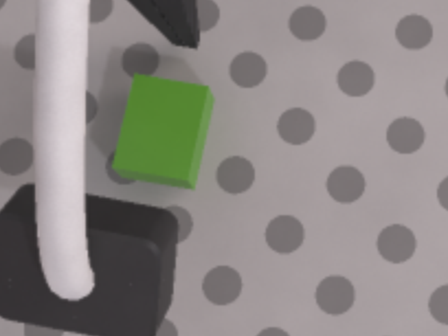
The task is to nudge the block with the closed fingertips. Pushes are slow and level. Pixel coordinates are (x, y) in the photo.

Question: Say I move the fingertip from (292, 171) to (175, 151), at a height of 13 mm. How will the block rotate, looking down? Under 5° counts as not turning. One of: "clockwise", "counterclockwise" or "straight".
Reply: clockwise
